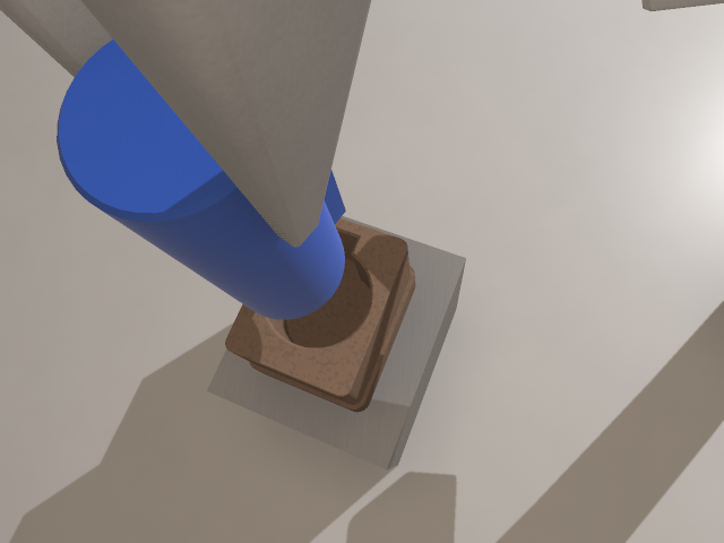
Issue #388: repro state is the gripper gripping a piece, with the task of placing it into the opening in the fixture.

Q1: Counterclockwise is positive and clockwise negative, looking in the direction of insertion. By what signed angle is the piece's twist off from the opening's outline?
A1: -15.4°
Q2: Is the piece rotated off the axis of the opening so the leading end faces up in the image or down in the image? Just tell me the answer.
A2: up
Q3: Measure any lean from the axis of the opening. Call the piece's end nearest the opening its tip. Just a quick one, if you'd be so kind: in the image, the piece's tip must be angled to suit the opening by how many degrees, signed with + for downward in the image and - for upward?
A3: +3.0°
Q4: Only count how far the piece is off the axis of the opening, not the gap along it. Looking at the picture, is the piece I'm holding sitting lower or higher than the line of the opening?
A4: higher
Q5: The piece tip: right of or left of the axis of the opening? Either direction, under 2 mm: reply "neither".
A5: left
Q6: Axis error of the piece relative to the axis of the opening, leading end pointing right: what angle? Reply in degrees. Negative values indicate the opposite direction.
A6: -0.8
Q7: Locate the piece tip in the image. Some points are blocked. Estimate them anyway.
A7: [287, 262]
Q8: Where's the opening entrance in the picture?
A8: [317, 294]
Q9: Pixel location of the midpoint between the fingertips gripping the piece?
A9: [217, 171]
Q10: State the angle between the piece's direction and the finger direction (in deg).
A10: 6.7°
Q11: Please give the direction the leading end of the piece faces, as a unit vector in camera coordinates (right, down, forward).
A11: [0.10, 0.25, 0.96]
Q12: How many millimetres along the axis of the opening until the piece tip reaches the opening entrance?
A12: 26.8 mm
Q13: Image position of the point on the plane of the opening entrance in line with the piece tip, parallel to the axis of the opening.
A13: [303, 284]
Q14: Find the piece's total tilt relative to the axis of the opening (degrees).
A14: 3.1°
